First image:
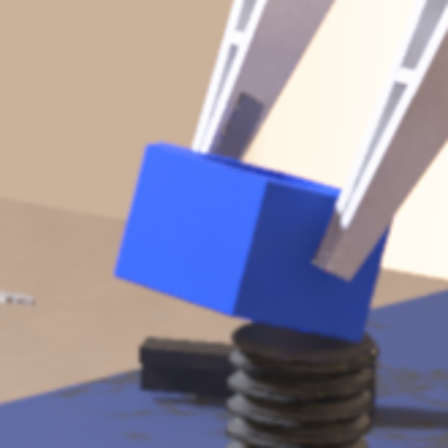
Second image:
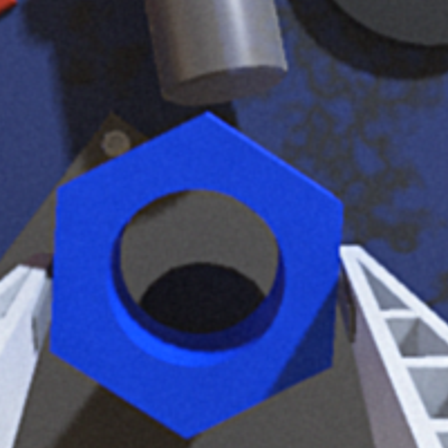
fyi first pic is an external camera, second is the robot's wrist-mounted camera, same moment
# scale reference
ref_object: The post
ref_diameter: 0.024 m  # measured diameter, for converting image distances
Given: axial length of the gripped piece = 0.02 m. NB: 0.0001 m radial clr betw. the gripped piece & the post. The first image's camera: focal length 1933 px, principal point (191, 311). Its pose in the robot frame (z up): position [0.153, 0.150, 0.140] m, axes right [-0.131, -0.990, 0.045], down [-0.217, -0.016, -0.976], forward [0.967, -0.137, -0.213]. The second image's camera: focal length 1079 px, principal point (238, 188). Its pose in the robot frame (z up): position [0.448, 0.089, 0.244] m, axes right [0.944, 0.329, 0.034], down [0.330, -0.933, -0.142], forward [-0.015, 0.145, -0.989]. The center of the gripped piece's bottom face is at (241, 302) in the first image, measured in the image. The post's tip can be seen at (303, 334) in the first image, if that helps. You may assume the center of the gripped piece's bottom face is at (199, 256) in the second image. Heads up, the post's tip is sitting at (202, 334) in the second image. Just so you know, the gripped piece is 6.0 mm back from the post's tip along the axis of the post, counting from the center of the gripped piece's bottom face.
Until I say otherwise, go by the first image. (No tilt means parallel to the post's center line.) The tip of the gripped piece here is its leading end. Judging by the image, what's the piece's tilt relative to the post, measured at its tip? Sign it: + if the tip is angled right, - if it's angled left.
-11.6°
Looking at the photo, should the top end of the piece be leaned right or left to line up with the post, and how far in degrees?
Left, 11.6°
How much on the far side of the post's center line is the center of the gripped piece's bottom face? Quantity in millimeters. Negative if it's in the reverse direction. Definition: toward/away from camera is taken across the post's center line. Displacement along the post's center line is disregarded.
-6.4
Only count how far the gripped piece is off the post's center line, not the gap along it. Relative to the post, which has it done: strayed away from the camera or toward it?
toward
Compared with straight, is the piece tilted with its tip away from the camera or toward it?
It's tilted with its tip toward the camera.
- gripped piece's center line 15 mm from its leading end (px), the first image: (266, 208)
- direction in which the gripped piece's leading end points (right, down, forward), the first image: [-0.25, 0.96, 0.12]
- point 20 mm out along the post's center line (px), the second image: (202, 333)
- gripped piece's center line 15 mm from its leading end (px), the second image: (197, 271)
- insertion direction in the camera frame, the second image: [-0.03, 0.14, 0.99]
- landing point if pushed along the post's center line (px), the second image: (199, 259)
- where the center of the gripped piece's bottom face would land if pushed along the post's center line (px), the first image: (239, 339)
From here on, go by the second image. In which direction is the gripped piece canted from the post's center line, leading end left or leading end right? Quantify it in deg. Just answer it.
1.0° right
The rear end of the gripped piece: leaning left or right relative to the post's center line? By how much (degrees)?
1.0° left
